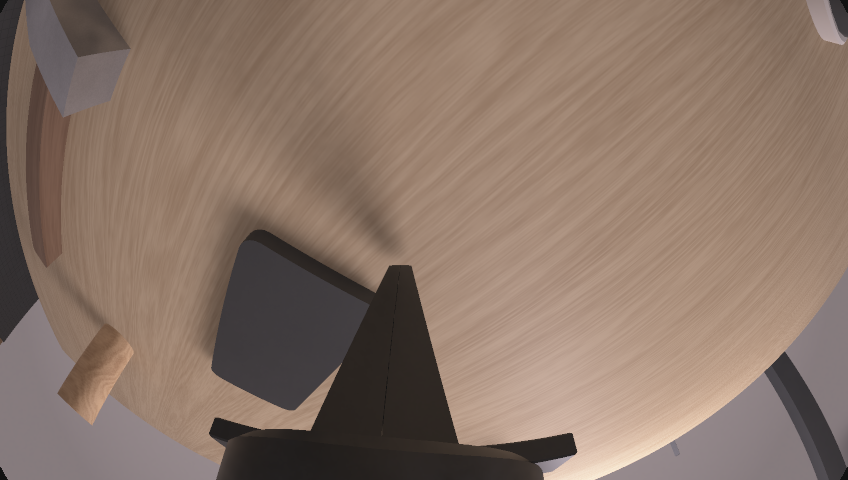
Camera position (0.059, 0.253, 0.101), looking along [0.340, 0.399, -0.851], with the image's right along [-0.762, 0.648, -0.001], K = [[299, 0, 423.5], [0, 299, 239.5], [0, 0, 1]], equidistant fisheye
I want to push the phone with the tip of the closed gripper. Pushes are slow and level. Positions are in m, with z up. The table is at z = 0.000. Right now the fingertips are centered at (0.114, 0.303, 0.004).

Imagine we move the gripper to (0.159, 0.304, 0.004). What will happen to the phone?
It slides along with almost no turn.

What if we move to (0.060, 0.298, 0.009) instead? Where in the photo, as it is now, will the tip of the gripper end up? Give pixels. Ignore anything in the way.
(508, 185)

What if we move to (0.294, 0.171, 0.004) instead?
(107, 274)

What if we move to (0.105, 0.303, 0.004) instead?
(416, 257)

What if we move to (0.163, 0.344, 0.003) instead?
(388, 358)

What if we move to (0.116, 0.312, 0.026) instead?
(409, 324)
